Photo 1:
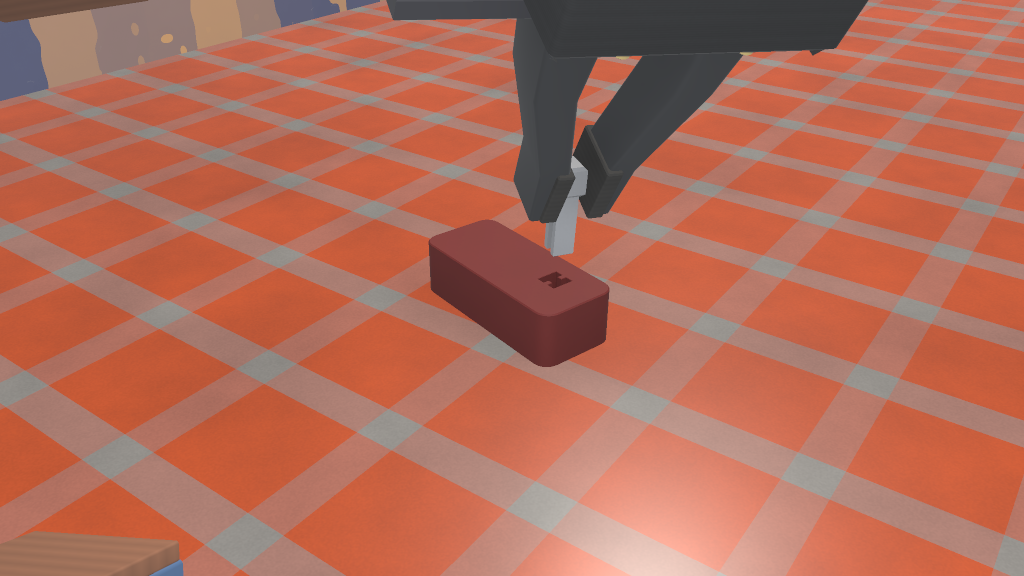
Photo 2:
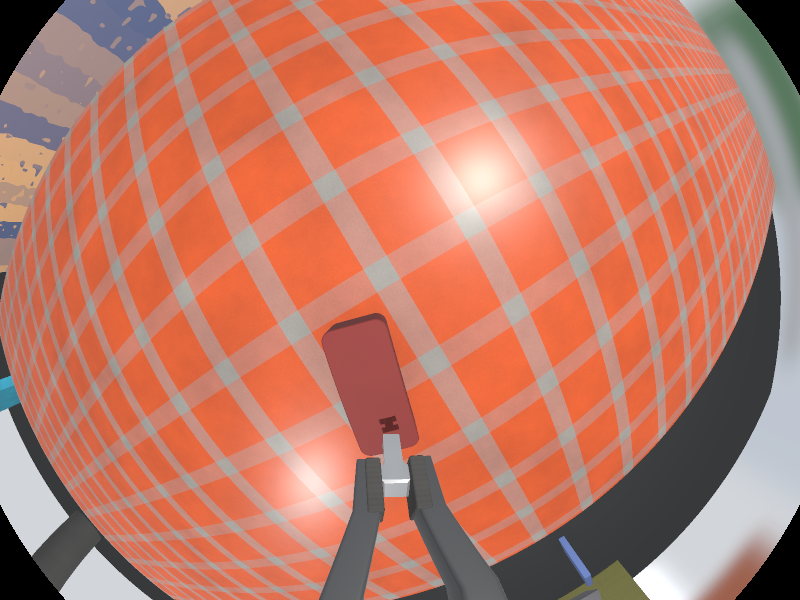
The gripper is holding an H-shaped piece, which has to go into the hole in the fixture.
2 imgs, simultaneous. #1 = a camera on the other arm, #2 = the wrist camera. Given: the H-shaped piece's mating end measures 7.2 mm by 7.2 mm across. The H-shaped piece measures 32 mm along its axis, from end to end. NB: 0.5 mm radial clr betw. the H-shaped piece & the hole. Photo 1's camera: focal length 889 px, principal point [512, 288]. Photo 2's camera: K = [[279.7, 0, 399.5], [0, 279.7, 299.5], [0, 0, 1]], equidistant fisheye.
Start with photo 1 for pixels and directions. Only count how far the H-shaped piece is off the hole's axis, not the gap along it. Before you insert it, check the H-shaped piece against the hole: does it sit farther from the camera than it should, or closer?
Closer

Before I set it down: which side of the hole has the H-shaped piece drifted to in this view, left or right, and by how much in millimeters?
Right, 0.9 millimeters

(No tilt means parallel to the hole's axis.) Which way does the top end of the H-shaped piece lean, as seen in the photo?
Right

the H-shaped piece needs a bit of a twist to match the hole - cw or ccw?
ccw
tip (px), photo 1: [558, 250]
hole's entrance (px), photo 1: [554, 279]
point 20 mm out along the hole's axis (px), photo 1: [556, 226]
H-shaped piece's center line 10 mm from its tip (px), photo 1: [561, 223]
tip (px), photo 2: [390, 439]
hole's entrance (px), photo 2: [389, 424]
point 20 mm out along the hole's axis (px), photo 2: [390, 447]
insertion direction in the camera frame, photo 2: [-0.07, -0.09, 0.99]
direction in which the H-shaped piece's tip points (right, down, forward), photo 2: [-0.08, -0.17, 0.98]
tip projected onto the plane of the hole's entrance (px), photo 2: [389, 426]
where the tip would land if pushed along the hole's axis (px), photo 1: [557, 281]

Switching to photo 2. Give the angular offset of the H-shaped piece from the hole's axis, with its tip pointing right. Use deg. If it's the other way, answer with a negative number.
-1
